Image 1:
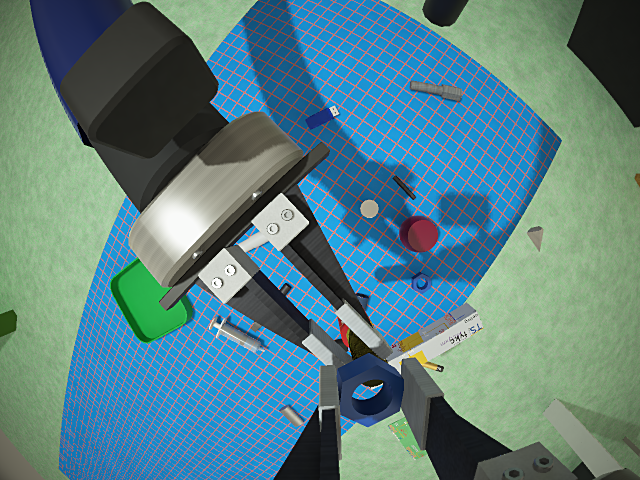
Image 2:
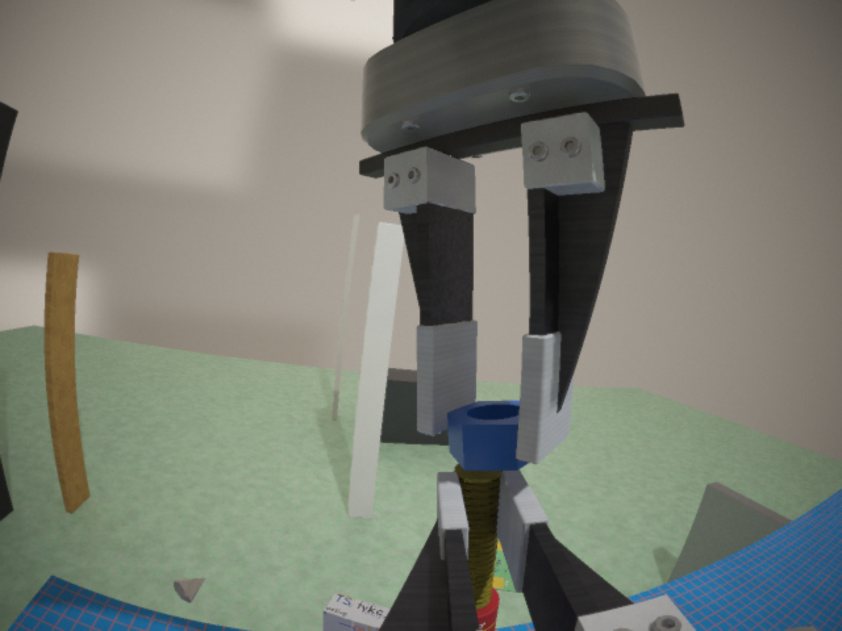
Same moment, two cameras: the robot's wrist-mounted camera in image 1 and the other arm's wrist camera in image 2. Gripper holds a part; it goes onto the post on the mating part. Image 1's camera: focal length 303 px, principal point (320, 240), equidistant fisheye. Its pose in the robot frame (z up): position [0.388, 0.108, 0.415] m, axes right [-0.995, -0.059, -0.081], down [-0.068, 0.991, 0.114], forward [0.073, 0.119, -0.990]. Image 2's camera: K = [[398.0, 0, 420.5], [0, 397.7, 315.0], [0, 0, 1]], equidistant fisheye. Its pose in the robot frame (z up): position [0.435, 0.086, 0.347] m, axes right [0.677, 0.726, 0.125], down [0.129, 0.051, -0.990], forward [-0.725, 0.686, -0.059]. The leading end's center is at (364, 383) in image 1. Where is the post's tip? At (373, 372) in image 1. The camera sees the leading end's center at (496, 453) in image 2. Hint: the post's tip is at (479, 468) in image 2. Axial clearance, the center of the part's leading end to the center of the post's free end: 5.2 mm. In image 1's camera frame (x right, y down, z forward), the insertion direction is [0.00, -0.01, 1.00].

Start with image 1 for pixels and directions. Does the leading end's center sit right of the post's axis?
no
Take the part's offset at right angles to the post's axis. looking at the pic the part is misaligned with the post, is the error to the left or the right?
to the left
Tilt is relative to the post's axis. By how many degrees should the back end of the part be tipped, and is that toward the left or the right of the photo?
5°, toward the left.
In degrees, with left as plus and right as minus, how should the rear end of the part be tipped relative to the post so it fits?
+5°
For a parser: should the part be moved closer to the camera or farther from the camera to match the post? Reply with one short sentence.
It should be moved closer to the camera.
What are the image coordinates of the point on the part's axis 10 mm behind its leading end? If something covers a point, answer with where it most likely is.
(370, 393)
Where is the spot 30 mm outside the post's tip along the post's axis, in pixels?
(386, 406)
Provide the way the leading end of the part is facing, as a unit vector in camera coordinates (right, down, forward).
[-0.09, 0.00, 1.00]
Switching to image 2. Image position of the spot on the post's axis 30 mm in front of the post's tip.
(482, 374)
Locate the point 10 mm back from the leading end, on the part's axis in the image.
(495, 423)
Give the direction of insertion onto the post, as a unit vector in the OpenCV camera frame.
[0.00, 1.00, 0.08]
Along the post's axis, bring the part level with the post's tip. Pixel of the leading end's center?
(495, 469)
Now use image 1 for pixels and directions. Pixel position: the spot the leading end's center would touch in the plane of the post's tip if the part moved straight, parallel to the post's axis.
(363, 378)
